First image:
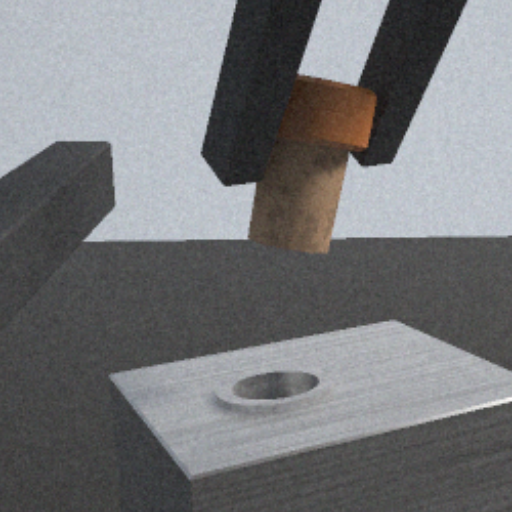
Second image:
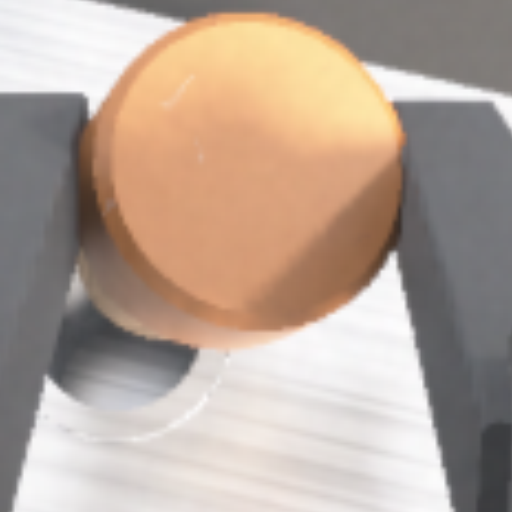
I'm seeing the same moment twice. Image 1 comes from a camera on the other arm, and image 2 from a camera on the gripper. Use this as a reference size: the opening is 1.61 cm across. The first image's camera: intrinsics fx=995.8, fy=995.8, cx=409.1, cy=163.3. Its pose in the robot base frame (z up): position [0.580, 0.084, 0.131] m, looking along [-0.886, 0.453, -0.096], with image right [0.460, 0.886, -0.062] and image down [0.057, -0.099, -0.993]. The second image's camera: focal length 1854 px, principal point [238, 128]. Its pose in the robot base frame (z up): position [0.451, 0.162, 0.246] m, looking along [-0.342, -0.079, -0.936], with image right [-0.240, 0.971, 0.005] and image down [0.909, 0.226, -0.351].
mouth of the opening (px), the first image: [275, 384]
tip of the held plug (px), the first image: [288, 244]
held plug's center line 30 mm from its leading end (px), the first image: [318, 83]
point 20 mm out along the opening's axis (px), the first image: [266, 277]
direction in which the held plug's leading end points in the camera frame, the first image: [-0.19, 0.98, 0.01]
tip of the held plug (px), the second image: [163, 248]
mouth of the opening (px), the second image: [118, 326]
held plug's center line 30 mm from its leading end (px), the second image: [257, 167]
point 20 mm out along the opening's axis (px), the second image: [104, 267]
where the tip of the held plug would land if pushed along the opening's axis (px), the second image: [172, 325]
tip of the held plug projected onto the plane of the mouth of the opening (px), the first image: [298, 377]
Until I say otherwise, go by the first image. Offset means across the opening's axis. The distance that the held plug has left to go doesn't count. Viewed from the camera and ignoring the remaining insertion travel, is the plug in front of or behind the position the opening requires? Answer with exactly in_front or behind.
behind
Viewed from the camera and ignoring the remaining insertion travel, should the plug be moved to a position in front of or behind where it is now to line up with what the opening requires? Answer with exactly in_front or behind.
in_front
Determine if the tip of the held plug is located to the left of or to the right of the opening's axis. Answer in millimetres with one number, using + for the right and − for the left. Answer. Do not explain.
4.2
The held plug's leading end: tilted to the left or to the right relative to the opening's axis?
left
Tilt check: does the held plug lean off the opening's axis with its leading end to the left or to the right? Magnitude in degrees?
left, 15°
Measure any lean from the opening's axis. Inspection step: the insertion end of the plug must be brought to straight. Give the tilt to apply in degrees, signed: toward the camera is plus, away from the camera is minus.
-3°
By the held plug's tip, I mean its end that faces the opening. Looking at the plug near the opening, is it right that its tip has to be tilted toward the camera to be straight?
No
